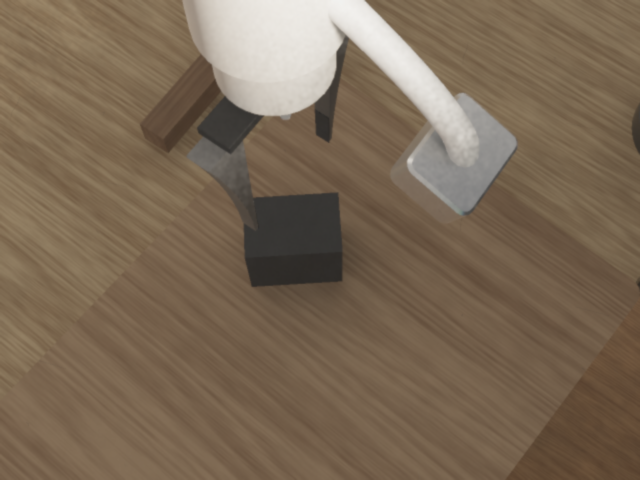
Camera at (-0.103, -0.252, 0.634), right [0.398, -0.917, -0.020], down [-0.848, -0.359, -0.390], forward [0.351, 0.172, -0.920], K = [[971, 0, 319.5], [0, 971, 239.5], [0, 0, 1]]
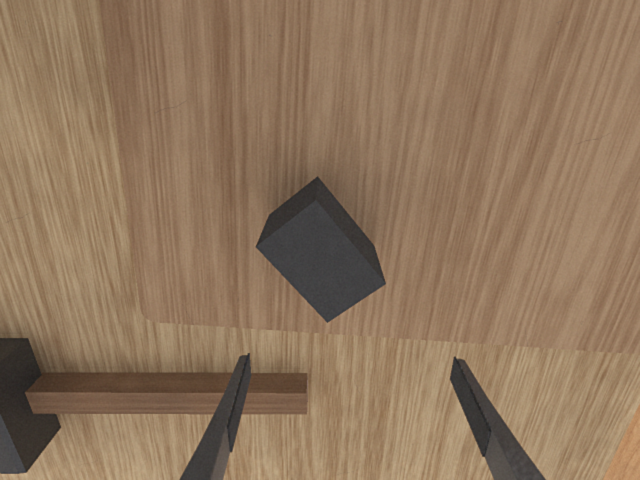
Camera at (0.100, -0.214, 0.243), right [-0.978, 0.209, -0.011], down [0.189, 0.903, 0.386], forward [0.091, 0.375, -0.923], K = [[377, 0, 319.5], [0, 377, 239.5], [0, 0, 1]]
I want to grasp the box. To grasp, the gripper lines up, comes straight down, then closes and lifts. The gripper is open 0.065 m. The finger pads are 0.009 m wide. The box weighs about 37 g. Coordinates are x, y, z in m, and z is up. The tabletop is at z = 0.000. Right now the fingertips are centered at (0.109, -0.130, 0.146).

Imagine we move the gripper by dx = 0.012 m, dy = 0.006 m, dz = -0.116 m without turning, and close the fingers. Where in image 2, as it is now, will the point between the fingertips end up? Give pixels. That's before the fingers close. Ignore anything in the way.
(321, 245)

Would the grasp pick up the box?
Yes.

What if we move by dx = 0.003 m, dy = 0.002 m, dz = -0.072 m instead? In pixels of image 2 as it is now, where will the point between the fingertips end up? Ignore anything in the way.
(337, 269)

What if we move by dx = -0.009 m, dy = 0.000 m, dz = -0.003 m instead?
(377, 355)

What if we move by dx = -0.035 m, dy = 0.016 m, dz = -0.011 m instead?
(451, 364)

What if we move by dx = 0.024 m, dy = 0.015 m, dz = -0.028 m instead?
(297, 357)

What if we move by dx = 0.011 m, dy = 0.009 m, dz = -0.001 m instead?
(322, 391)

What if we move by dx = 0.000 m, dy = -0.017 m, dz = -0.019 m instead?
(338, 290)

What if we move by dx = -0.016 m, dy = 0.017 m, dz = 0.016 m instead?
(419, 439)
